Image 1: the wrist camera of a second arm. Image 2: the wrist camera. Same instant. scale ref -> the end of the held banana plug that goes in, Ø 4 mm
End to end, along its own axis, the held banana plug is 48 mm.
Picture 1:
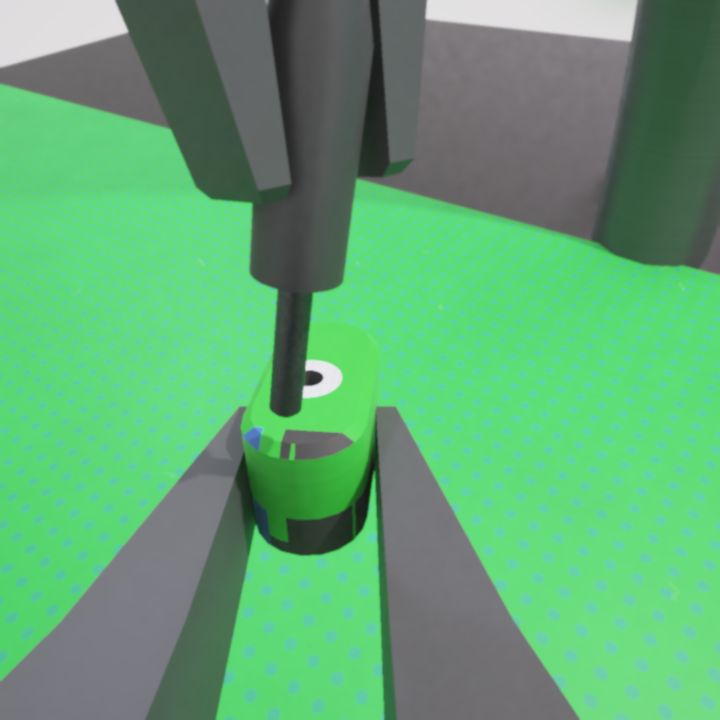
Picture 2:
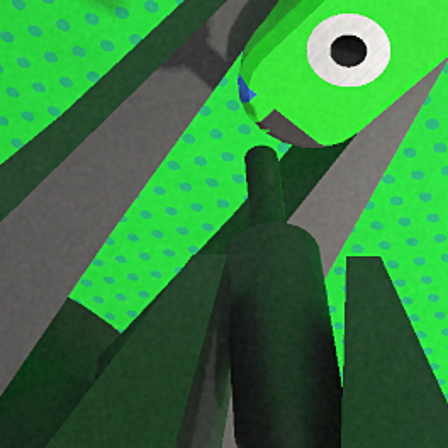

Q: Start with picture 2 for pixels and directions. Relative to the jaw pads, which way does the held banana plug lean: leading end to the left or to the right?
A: left
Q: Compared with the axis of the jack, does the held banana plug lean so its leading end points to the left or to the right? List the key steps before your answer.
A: Leading end at (260, 155)
30 mm back along its center line: (281, 342)
If it were straight, that would be at (236, 334)
The difference has a component of 46.0 px to the right
At about 10.31 px/mm, that's 46.0 / 10.31 = 4.5 mm
Its tail end leans asin(4.5 / 30) = 9° that way, so its leading end points to the left
Answer: left
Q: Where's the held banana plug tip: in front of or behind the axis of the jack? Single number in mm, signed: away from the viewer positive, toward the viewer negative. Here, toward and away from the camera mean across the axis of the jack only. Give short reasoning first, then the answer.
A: Picture 2: leading end at (260, 155), jack at (348, 50)
Picture 1: leading end at (285, 411), jack at (308, 378)
Let g be the gap along the axis, d the offset away from picture 2's camera, and s the offset to the right in picture 2
s ≈ -9.4 mm
In picture 2 it looks 12.7 mm out along the axis: 0.49 g + 0.87 d + 0.07 s = 12.7
In picture 1 it looks -3.8 mm out along the axis: 0.83 g - 0.5 d + 0.24 s = -3.8
Solving: g = 5.5 mm, d = 12.2 mm
Answer: 12.2
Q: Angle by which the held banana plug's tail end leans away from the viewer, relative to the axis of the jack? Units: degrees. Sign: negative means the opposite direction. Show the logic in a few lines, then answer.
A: If it were straight, the held banana plug would be seen about 36° from end-on
It's seen about 38° from end-on
Its tail end leans 38 - 36 = 2° away from the viewer, so its leading end points toward the viewer
Answer: 2
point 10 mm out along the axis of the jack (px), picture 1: (304, 319)
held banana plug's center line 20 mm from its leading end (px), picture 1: (298, 256)
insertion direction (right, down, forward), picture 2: [0.00, -0.60, 0.80]
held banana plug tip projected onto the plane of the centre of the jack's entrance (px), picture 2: (264, 130)
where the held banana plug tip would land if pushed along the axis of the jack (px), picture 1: (288, 445)
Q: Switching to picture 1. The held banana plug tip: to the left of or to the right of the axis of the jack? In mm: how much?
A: left, 3.5 mm
